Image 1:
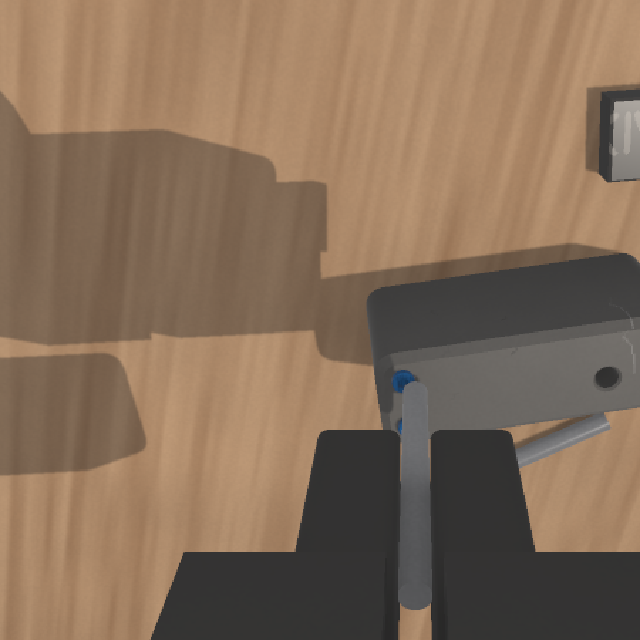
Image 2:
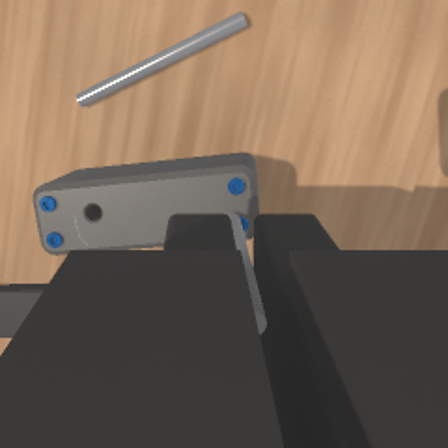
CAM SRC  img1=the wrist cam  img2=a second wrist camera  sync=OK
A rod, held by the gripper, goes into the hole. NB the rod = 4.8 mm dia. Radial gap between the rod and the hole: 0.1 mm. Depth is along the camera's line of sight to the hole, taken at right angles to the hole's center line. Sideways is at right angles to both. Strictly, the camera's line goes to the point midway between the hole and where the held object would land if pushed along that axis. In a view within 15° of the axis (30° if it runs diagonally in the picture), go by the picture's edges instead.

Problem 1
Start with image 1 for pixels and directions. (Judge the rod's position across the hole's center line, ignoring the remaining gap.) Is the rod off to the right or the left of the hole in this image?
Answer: The left
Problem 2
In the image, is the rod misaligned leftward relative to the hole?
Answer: Yes
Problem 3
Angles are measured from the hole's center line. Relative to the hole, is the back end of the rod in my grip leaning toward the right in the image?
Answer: No
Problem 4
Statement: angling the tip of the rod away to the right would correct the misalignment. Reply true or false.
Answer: false
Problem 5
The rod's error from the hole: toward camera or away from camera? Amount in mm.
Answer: Toward camera, 15 mm.
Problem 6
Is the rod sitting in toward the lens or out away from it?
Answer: in
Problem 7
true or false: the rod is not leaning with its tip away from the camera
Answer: false
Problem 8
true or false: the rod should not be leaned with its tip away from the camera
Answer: true
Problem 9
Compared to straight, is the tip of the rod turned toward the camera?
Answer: No
